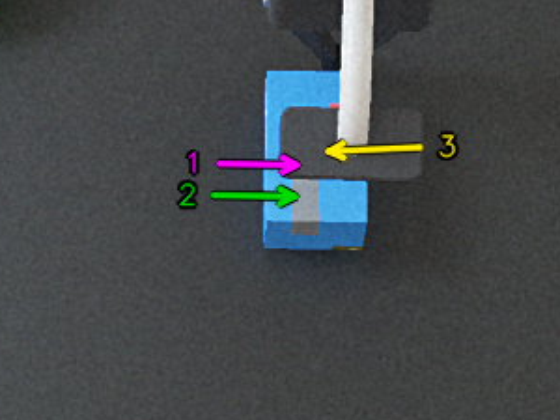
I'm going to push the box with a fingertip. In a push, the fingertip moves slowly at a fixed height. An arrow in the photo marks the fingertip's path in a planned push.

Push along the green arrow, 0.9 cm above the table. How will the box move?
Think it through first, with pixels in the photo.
The push goes from [213, 195] to [294, 196].
In the photo, it goes mostly right.
The center of mass is at [314, 160]. Projected to the push's height, it's at [313, 167].
The push's line passes below the center of mass.
Pushing right, below the center of mass, turns it counterclockwise.
Answer: It slides, and turns counterclockwise by about 25° (seen from above).
